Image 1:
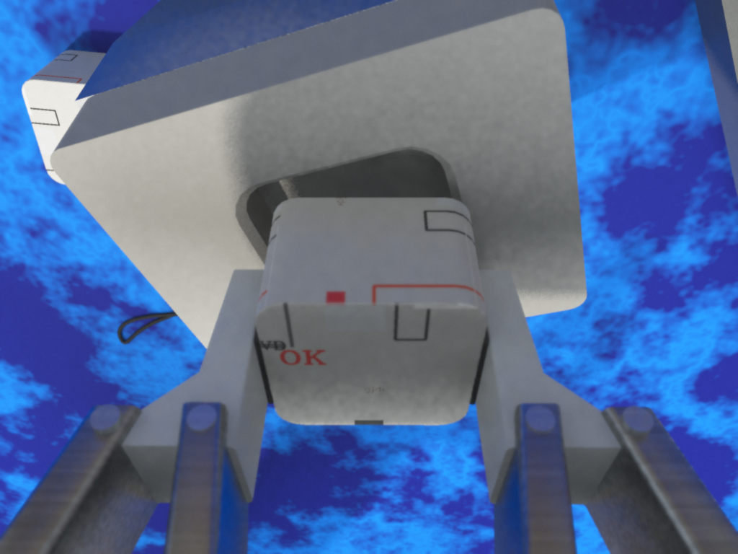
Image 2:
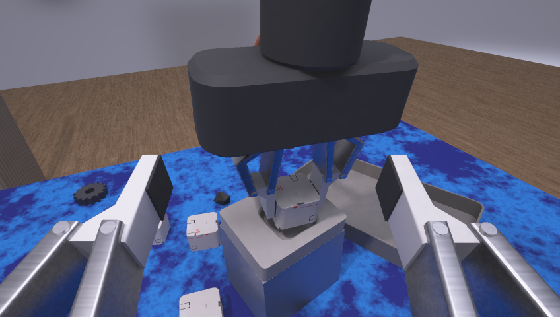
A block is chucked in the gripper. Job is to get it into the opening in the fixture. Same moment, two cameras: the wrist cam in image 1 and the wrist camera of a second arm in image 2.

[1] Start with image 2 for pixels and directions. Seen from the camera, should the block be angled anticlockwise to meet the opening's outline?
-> Yes
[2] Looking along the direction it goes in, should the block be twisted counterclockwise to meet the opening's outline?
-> Yes.
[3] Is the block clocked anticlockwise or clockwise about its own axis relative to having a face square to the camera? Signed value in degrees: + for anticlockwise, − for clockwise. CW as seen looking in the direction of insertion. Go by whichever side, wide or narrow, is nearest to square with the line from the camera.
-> +27
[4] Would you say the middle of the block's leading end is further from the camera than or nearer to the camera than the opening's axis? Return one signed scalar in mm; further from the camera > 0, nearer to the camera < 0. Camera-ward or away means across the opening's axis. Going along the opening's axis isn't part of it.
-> +1
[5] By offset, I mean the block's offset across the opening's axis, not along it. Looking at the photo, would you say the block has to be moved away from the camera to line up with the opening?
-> No
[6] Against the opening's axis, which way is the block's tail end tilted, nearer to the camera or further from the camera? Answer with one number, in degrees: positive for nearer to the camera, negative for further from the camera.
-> 0
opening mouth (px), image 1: (363, 248)
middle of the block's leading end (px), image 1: (371, 267)
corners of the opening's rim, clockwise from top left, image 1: (232, 198), (436, 146), (477, 292), (309, 323)
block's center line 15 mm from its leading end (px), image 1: (371, 320)
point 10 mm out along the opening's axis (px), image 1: (362, 280)
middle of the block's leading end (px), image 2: (290, 210)
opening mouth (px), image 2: (288, 215)
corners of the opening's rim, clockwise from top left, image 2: (256, 210), (291, 193), (320, 219), (284, 241)
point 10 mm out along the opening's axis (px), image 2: (289, 208)
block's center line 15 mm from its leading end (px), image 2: (291, 199)
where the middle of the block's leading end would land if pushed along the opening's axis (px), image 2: (290, 214)
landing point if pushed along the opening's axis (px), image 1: (372, 248)
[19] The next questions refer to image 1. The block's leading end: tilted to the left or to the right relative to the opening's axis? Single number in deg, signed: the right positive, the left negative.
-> -1
